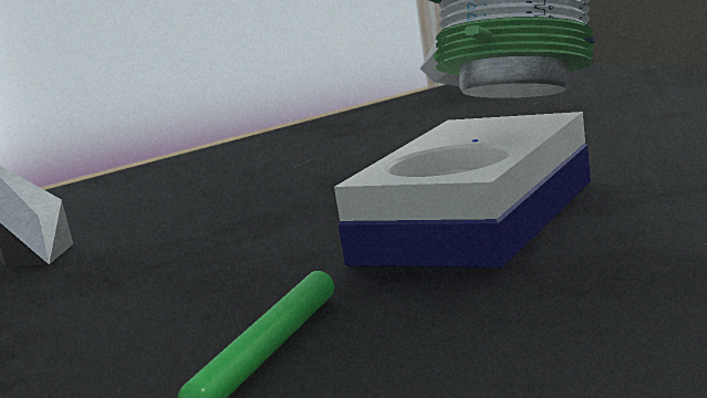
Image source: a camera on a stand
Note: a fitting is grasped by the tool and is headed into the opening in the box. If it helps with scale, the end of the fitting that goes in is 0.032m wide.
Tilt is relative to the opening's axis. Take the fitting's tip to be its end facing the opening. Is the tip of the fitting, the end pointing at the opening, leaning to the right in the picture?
No

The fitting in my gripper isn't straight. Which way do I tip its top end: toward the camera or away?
Toward the camera.

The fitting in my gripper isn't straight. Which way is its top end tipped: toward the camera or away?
Away from the camera.

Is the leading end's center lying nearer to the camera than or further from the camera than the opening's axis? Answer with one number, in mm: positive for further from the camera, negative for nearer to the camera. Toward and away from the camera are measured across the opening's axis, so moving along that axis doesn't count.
14.7

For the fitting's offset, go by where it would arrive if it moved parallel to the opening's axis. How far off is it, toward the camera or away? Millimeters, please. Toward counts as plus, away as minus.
-14.7 mm

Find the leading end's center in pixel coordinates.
(513, 91)

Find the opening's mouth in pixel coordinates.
(447, 159)

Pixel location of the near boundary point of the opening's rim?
(447, 173)

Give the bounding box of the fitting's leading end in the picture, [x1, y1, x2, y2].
[462, 83, 565, 97]

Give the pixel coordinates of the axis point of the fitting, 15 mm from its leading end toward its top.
(513, 39)

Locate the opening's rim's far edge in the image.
(448, 146)

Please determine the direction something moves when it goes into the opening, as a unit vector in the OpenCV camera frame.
[0.16, 0.93, 0.33]

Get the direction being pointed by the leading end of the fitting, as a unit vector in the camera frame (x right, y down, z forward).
[0.01, 1.00, 0.05]

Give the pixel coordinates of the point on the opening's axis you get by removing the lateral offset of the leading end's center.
(441, 110)

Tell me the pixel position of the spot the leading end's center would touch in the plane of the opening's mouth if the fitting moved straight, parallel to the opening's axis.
(518, 138)
